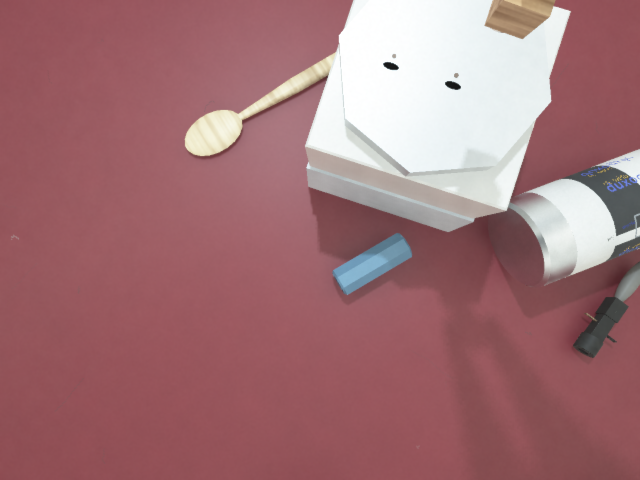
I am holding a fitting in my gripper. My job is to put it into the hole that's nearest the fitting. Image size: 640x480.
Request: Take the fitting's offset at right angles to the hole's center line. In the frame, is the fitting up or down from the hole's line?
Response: It's down from the line in the frame.
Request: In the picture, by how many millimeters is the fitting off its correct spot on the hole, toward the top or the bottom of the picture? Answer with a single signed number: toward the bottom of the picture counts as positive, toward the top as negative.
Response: +1.2 mm
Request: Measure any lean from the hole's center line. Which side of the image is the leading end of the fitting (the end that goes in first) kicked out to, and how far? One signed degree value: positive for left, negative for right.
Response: 3°
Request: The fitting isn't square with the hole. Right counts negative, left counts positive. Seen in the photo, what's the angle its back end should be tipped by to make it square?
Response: 3°
